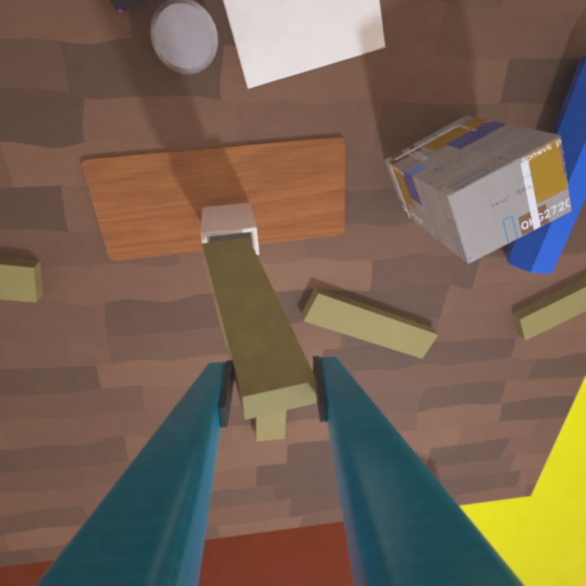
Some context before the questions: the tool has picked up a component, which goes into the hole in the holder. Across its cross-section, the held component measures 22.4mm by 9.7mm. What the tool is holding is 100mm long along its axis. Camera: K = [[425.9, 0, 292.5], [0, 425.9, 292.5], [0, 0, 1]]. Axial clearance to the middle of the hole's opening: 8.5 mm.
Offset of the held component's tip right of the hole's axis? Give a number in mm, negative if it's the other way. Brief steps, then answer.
Tip at [226, 249], hole at [230, 244]
Gap along the axis ≈ 8.5 mm
Pushed straight in, it lands at [225, 242]
Its miss has a component of 4.7 px left
Scale that way ≈ 2.01 px/mm
Offset = 4.7 / 2.01 = 2.3 mm
Answer: -2.3
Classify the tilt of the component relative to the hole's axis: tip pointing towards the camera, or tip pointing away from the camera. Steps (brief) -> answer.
If it were straight, the component would be seen about 22° from end-on
It's seen about 28° from end-on
Its tail end leans 28 - 22 = 6° away from the camera, so its tip points towards the camera
Answer: Towards
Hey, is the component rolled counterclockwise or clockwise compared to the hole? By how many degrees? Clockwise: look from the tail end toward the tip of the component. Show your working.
Across its tip, its midline runs from [202, 252] to [249, 246]
Matched to the hole, that would run from [203, 253] to [248, 245]
So it's rolled about 2° clockwise
Answer: 2° clockwise
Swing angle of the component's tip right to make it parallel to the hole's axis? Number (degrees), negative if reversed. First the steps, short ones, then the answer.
Tip at [226, 249]
50 mm back along its center line: [246, 306]
If it were straight, that would be at [229, 298]
The difference has a component of 16.7 px right
At about 2.61 px/mm, that's 16.7 / 2.61 = 6.4 mm
Its tail end leans asin(6.4 / 50) = 7° that way, so its tip points left
Answer: 7
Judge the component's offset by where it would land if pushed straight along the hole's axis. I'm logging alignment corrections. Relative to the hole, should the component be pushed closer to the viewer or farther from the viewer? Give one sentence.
It should be pushed farther from the viewer.
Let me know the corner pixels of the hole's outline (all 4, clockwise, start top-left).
[206, 237], [252, 232], [254, 250], [209, 255]
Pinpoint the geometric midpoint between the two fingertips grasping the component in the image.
[273, 367]
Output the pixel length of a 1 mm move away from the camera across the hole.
1.9
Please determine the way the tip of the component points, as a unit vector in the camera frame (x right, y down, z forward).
[-0.29, -0.53, 0.80]
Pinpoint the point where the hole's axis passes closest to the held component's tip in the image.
[231, 250]
